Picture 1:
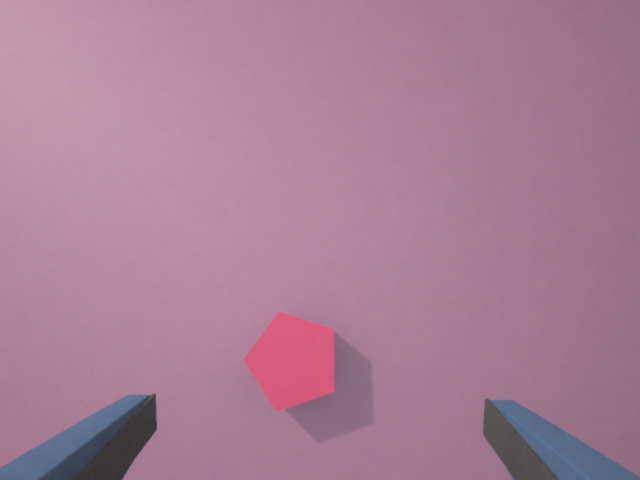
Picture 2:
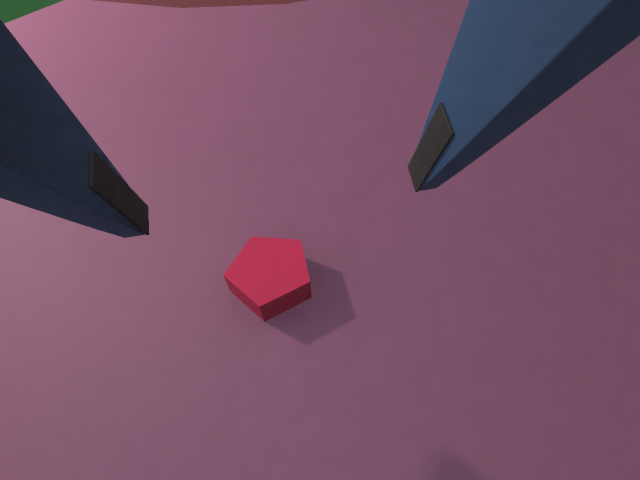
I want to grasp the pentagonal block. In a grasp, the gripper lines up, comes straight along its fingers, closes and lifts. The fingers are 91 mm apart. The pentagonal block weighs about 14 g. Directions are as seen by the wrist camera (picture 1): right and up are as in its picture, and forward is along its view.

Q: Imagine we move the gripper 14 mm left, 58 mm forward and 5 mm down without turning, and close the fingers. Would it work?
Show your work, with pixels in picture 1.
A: Open fingertips: (185, 359) and (391, 361)
Their height above the table: 9 mm
Way in: clear.
The fingers overlap it by 8 mm from their tips.
Width at the pads: 38 mm
Once gripped, the pads press on it head-on.
Weight: about 14 g
Center of mass: (294, 358)
The pads can hold that.
Answer: Yes

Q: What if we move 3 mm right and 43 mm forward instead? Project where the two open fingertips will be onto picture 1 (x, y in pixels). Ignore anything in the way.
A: (213, 359) and (442, 363)

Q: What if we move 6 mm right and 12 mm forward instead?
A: (192, 393) and (485, 397)
